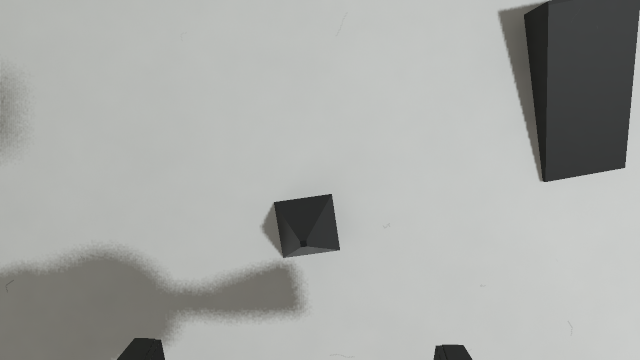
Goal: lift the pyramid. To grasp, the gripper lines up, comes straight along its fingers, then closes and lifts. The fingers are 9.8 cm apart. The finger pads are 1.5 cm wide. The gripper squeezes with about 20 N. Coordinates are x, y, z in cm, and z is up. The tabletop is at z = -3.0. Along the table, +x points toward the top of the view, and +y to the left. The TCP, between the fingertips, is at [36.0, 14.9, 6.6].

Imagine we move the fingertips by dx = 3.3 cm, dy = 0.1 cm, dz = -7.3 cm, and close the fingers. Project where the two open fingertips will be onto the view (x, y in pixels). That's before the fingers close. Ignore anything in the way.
[215, 220] and [396, 223]

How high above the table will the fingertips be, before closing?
2.3 cm

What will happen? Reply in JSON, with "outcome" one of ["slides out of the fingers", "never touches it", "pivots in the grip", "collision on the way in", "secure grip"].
{"outcome": "secure grip"}

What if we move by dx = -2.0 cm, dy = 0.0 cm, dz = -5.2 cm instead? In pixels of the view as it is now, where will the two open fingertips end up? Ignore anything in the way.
[209, 332] and [403, 336]

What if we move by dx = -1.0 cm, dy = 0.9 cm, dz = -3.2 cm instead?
[175, 334] and [393, 338]
